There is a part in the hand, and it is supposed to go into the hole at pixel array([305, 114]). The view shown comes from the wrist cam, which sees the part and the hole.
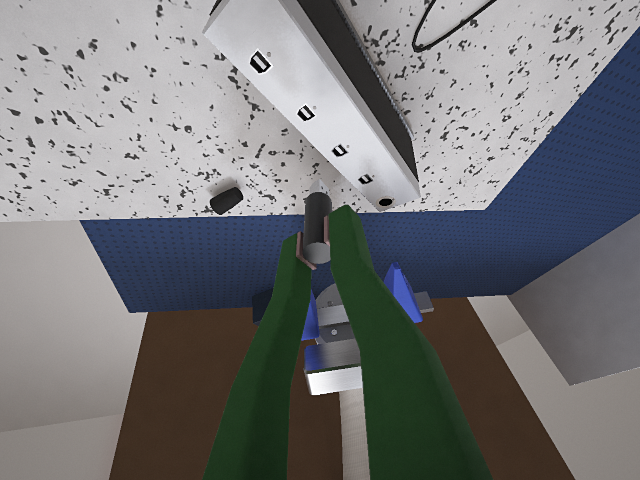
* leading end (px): [318, 187]
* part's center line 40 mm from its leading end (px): [318, 244]
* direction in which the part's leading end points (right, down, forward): [0.00, -0.72, 0.70]
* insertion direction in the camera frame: [0.04, -0.88, 0.48]
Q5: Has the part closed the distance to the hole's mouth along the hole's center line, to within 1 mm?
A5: no
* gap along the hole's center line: 44.2 mm
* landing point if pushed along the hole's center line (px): [322, 128]
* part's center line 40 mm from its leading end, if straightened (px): [314, 259]
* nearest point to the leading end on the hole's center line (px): [299, 173]
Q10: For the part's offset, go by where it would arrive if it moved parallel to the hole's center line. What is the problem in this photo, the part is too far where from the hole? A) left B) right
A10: B
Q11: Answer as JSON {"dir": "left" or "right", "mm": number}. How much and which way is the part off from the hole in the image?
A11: {"dir": "right", "mm": 10.1}
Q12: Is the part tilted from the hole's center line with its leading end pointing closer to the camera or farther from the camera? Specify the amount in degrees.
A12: farther, 16°
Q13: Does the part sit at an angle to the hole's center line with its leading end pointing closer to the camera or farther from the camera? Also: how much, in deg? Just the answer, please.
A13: farther, 16°
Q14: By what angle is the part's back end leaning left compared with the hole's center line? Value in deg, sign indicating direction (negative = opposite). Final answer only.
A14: -1
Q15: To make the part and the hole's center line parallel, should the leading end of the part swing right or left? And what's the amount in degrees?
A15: right, 1°
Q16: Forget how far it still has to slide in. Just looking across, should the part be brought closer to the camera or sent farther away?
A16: closer
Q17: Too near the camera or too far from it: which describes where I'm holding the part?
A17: Too far from it.
